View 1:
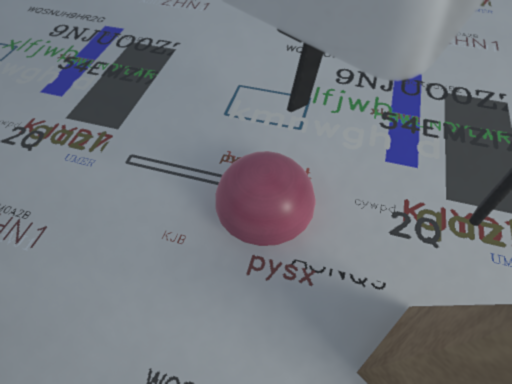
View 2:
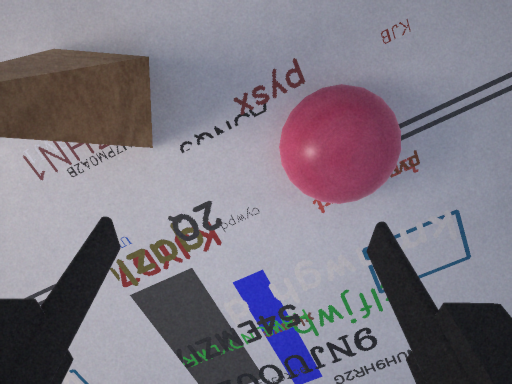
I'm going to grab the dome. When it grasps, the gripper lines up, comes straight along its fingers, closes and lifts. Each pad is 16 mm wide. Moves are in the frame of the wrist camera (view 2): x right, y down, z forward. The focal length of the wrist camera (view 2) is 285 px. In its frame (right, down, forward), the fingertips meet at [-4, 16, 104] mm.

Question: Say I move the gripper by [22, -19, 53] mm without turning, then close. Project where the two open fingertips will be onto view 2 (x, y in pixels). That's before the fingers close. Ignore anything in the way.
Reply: [204, 185] and [371, 189]

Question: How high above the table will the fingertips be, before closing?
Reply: 11 mm

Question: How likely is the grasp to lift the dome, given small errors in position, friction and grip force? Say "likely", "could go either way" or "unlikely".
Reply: unlikely
